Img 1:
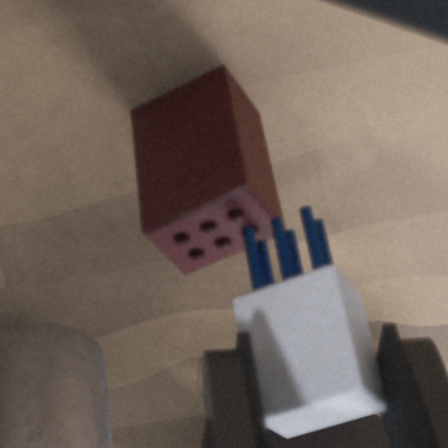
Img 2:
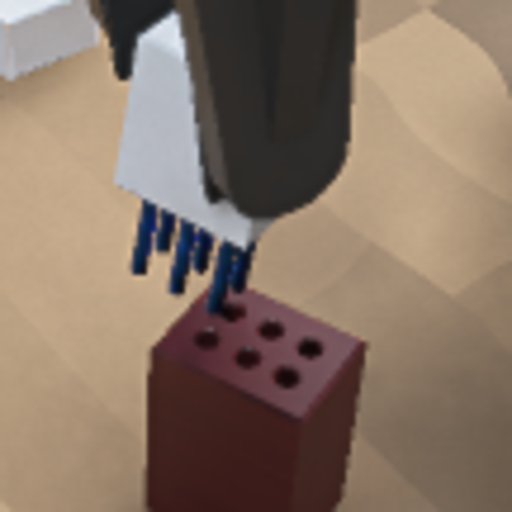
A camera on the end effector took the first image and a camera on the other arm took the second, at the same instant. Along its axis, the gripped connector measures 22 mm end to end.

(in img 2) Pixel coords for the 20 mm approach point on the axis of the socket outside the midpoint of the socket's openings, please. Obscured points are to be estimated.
(275, 146)
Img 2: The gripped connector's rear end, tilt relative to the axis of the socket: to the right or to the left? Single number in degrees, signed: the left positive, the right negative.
-7
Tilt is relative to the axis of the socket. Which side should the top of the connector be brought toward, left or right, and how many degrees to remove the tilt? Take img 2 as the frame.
Left, 7°
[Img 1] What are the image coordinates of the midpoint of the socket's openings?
(215, 234)
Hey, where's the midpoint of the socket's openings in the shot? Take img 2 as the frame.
(259, 343)
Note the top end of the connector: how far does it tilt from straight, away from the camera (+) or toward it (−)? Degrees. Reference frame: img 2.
6°
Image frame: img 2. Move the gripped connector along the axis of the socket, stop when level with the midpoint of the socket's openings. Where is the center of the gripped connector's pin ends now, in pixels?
(187, 292)
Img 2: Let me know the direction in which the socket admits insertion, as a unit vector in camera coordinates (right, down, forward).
[0.06, 0.81, 0.58]
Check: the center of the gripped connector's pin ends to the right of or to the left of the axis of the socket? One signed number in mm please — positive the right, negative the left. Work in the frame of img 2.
-5.8
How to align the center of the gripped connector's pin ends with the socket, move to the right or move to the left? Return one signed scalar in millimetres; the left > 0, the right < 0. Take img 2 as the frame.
-5.8
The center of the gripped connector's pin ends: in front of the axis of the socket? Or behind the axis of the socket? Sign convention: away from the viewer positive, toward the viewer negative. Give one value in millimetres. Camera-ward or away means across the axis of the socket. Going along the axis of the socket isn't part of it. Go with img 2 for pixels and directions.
5.0
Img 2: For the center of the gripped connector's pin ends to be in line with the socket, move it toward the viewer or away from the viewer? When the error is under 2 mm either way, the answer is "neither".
toward
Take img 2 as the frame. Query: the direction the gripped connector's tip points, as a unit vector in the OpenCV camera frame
[-0.09, 0.85, 0.51]
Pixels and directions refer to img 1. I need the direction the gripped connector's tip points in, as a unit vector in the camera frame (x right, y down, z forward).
[-0.12, -0.83, 0.55]
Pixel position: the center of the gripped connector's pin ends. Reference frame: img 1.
(282, 226)
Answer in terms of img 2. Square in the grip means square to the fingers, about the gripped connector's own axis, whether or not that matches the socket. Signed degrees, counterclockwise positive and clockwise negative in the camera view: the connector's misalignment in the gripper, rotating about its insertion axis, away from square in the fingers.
31°
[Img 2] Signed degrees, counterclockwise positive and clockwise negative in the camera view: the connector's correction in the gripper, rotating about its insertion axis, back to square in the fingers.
-31°
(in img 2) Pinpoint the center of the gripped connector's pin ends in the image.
(187, 279)
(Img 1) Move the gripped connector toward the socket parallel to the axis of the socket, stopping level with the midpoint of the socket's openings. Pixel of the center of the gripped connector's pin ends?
(280, 216)
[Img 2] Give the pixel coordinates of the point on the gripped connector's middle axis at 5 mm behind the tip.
(198, 229)
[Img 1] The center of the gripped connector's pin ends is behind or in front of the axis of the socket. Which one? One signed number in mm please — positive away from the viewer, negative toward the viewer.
-1.1
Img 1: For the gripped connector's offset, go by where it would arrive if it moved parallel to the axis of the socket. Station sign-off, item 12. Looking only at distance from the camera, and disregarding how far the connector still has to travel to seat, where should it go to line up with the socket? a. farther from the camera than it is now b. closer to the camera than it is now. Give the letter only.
a
